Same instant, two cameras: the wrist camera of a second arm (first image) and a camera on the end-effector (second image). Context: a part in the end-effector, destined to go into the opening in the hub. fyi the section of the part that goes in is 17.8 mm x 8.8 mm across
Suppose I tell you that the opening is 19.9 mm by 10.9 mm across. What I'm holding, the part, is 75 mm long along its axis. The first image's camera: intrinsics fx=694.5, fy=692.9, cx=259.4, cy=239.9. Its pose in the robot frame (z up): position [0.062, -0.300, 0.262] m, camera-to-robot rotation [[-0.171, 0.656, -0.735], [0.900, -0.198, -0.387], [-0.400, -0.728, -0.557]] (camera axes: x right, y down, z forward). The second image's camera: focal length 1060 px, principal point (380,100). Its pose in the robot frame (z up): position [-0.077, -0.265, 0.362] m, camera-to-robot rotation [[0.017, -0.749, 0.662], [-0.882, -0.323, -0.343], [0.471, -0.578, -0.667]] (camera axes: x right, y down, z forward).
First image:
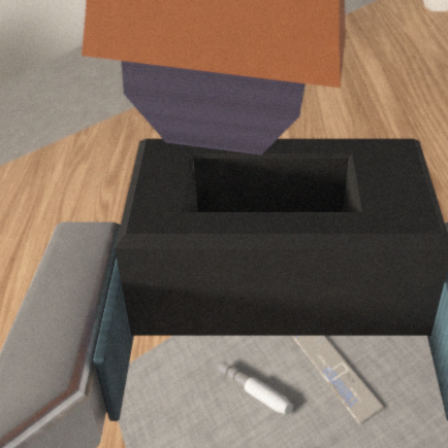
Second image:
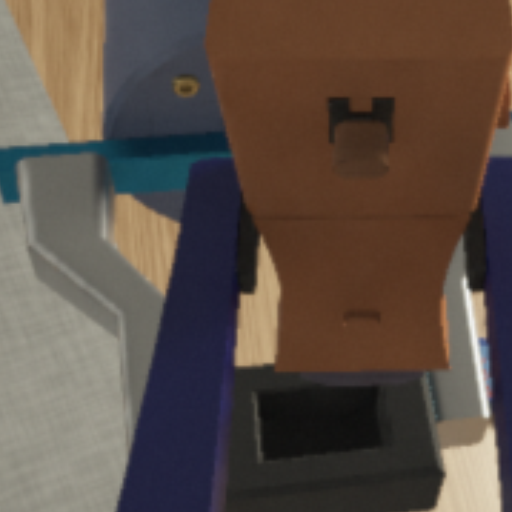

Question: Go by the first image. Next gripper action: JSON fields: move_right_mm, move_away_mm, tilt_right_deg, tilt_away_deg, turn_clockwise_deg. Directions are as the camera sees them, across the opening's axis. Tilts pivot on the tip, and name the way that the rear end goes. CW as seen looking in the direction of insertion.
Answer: {"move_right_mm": 6.2, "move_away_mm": 3.0, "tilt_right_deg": -4, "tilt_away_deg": 0, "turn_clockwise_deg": -8}

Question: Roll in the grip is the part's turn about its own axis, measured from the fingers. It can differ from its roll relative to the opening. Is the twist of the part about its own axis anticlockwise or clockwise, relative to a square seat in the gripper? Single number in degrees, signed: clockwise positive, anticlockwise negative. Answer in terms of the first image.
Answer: 0
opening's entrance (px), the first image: (271,181)
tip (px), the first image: (217,135)
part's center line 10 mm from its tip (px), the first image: (219,52)
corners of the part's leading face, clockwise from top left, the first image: (176,117), (267,129), (261,155), (165,142)
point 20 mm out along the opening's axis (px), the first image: (273,25)
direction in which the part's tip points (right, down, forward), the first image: [-0.06, 0.75, 0.66]
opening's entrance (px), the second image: (323,418)
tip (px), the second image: (362,369)
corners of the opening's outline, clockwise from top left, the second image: (256,393), (380,379), (391,444), (261,460)
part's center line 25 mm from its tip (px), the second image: (361,283)
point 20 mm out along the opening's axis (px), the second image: (327,357)
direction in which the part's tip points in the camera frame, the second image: [-0.01, 0.65, 0.76]
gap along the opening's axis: 8.7 mm
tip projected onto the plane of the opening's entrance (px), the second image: (359,395)
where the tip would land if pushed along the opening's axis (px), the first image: (220,197)

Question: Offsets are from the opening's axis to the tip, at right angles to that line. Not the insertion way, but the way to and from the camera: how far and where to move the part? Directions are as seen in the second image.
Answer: 4.5 mm closer to the camera

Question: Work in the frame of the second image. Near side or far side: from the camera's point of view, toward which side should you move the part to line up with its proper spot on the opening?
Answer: Near side
